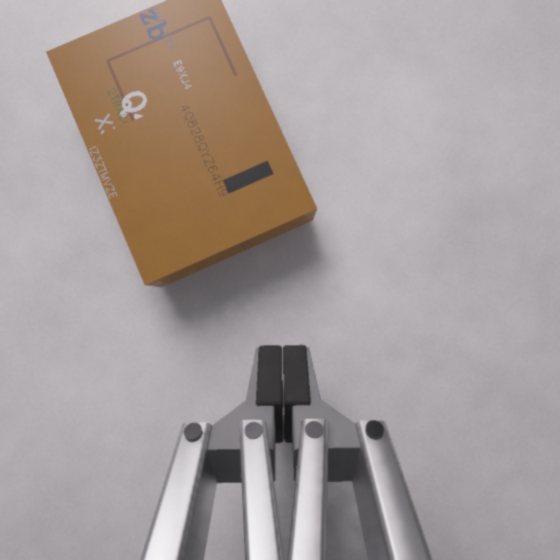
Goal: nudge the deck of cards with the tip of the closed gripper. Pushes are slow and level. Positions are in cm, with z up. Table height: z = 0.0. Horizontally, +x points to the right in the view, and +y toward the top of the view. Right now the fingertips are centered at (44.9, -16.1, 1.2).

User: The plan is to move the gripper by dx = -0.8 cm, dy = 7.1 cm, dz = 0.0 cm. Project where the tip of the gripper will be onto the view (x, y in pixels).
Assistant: (258, 158)

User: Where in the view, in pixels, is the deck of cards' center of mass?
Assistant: (186, 140)

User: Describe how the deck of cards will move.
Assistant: It slides, and turns counterclockwise by about 20° (seen from above).

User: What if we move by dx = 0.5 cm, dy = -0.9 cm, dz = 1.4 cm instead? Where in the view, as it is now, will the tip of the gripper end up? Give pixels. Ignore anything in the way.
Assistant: (299, 405)

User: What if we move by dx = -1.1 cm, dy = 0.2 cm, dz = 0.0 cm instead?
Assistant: (249, 361)

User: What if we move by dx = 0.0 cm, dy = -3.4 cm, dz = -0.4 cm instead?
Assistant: (282, 466)

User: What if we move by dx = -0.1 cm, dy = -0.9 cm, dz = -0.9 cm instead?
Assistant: (279, 388)

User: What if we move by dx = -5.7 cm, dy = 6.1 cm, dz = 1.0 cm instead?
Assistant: (104, 177)
